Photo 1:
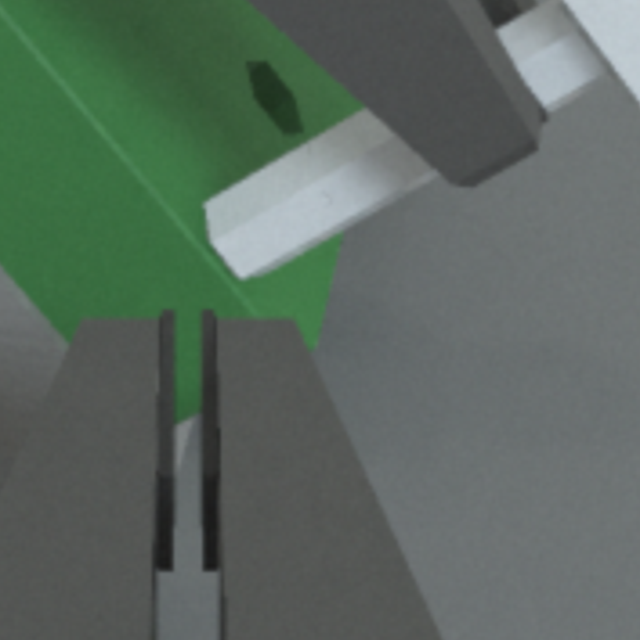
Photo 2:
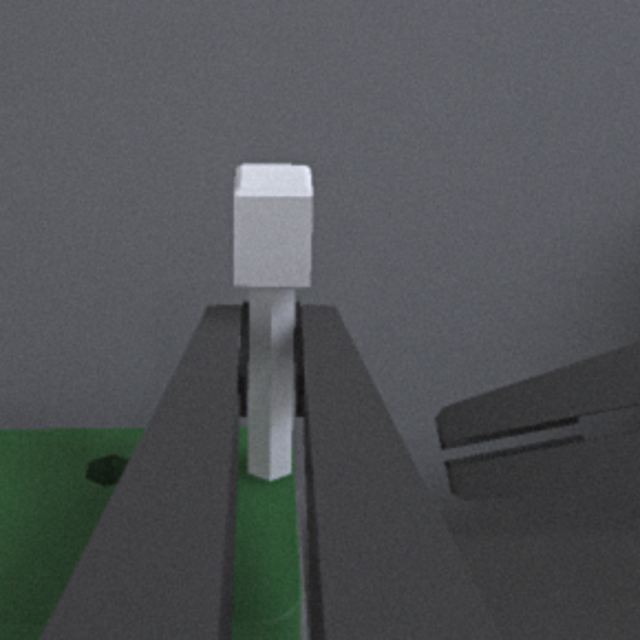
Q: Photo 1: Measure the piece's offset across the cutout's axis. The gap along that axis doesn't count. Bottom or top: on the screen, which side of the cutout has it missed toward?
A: bottom
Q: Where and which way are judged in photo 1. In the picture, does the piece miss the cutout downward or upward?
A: It misses downward in the picture.
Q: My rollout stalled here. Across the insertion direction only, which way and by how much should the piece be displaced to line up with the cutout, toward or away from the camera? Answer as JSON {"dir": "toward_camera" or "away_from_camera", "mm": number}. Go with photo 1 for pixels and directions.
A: {"dir": "away_from_camera", "mm": 26.8}
